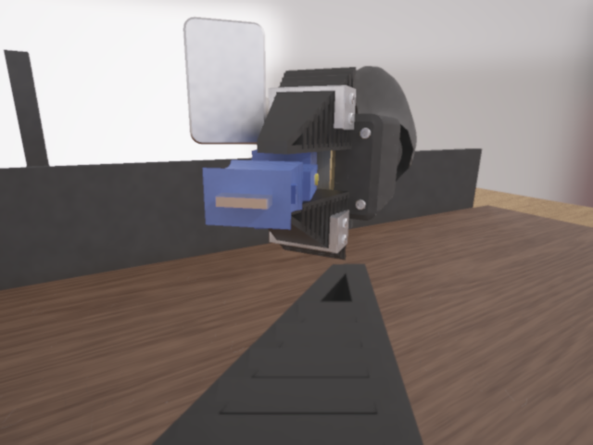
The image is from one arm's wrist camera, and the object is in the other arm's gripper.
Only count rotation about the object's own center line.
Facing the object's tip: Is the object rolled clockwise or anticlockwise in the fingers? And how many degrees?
0°
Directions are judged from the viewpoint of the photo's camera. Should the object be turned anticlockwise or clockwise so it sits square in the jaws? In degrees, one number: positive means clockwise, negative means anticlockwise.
0
